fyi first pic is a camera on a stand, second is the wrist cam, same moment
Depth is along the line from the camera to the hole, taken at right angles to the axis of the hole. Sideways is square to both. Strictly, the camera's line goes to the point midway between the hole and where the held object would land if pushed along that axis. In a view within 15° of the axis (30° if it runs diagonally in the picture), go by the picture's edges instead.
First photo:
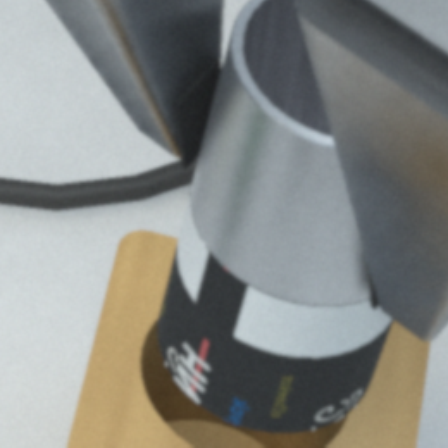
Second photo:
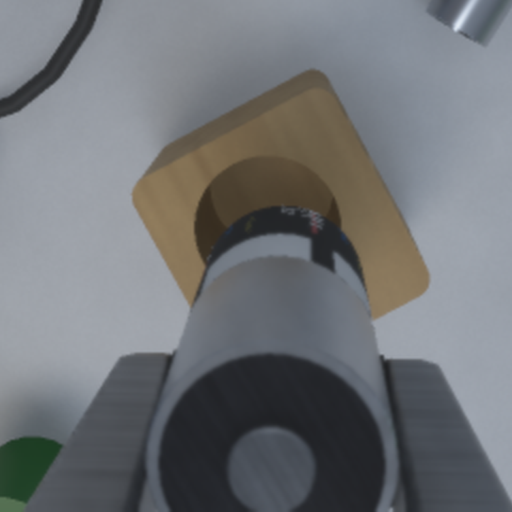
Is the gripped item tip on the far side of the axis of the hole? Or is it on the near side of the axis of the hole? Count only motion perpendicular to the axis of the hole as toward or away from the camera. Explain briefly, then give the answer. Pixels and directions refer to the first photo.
The first photo: tip at [265, 343], hole at [246, 375]
The second photo: tip at [283, 283], hole at [267, 228]
Let g be the gap along the axis, d the offset away from the first photo's camera, and s the offset to the right in the first photo
s ≈ 1.0 mm
In the first photo it looks 4.3 mm out along the axis: 0.61 g + 0.79 d = 4.3
In the second photo it looks 8.4 mm out along the axis: 0.3 g - 0.84 d - 0.46 s = 8.4
Solving: g = 14.2 mm, d = -5.5 mm
=> near side
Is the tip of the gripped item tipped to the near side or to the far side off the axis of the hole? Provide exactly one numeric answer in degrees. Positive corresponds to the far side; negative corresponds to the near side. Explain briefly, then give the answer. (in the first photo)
If it were straight, the gripped item would be seen about 38° from end-on
It's seen about 39° from end-on
Its rear end leans 39 - 38 = 1° to the far side, so its tip points to the near side
=> -1
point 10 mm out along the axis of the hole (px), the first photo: [261, 327]
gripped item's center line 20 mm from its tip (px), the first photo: [298, 237]
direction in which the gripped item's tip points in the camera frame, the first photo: [-0.07, 0.71, 0.70]
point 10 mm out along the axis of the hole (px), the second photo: [265, 246]
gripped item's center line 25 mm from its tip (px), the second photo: [279, 353]
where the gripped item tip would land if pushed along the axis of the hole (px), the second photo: [284, 254]
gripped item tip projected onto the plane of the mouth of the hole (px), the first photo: [242, 412]
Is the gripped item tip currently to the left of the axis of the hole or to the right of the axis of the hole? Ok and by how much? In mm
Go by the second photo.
3.3 mm right
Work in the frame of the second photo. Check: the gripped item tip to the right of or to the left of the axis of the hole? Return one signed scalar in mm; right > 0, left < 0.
3.3
